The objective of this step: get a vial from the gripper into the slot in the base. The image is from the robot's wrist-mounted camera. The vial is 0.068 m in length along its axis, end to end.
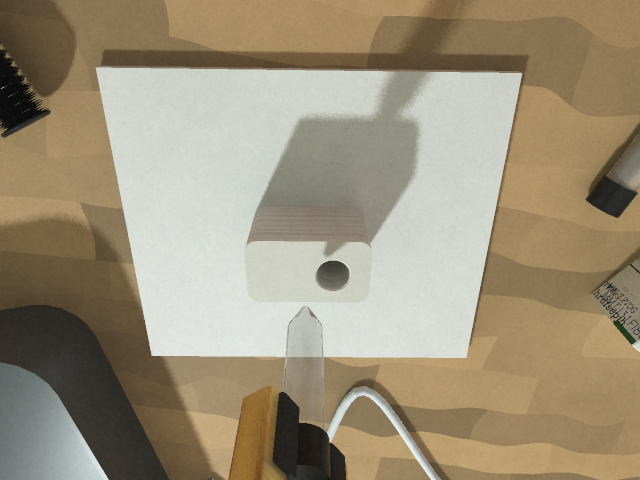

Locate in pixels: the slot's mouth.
[333, 275]
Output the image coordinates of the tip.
[305, 309]
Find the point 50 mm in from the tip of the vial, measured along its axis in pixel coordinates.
[302, 421]
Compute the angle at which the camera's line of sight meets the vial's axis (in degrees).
39°
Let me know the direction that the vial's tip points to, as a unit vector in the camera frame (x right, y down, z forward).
[-0.01, -0.50, 0.86]
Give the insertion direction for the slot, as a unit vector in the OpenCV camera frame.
[-0.01, -0.47, 0.88]
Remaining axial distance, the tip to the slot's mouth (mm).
13.2 mm
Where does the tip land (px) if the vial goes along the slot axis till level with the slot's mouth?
[306, 289]
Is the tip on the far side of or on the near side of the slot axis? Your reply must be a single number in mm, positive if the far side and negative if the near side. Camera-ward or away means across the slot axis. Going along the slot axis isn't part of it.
6.2
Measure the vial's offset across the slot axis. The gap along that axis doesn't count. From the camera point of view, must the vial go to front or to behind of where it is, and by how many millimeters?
To front, 6.2 mm
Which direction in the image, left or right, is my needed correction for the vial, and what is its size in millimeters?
Right, 10.4 mm
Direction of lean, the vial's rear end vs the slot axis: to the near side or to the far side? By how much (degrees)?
far side, 2°
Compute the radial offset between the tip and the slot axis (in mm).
12.1 mm
